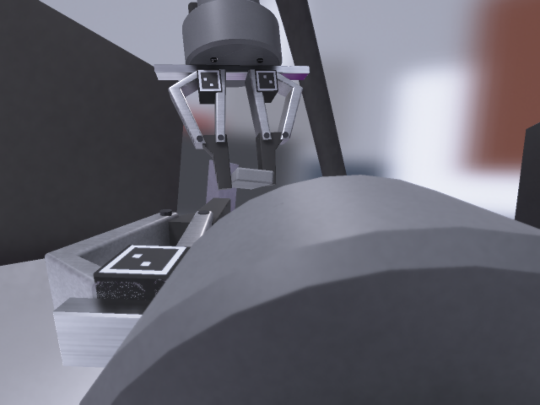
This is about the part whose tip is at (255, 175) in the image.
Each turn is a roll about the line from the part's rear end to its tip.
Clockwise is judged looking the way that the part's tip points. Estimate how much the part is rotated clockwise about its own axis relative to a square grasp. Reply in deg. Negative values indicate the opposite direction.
-10
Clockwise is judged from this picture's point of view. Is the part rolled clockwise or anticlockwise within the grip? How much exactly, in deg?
clockwise, 10°
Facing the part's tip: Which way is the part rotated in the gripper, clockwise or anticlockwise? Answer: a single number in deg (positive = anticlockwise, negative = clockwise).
-10
